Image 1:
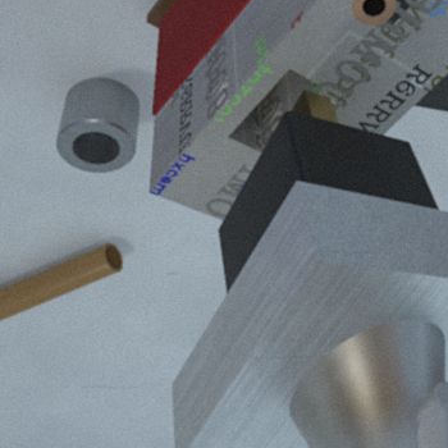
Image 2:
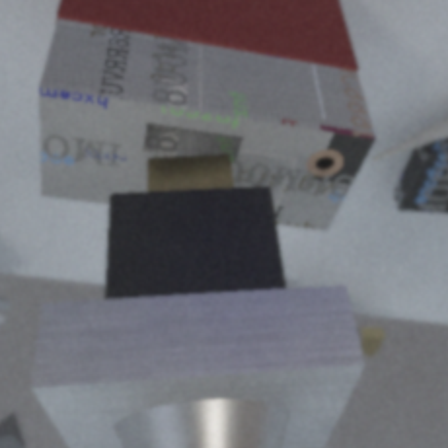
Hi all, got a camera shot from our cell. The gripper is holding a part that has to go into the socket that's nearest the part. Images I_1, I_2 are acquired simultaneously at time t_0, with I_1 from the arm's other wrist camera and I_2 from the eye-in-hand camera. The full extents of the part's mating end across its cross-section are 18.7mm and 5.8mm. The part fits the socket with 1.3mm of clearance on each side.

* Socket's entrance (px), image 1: (275, 112)
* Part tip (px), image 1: (296, 125)
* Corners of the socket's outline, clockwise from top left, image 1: (289, 68), (323, 87), (261, 152), (227, 137)
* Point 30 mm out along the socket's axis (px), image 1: (287, 223)
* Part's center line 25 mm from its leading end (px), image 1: (321, 213)
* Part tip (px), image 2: (189, 164)
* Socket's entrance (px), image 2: (192, 144)
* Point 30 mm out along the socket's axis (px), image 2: (191, 250)
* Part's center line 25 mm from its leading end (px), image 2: (194, 255)
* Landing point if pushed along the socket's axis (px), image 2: (189, 161)
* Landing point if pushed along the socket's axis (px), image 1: (296, 122)

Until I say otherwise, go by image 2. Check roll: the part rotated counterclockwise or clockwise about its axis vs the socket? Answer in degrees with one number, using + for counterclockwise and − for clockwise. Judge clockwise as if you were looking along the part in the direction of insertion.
12

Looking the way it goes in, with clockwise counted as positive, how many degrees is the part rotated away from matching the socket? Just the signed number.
-12

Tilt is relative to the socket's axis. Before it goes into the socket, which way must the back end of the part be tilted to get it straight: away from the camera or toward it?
The back end must be tilted 4° toward the camera.

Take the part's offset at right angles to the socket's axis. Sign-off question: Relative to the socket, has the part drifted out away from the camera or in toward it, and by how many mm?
Out away from the camera, 5.3 mm

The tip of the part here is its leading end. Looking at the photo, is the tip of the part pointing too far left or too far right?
It's pointing too far left.

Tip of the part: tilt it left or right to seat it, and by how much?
Right by 3°

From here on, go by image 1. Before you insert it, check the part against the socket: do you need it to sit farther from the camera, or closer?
Closer

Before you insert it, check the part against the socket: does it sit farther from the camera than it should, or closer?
Farther
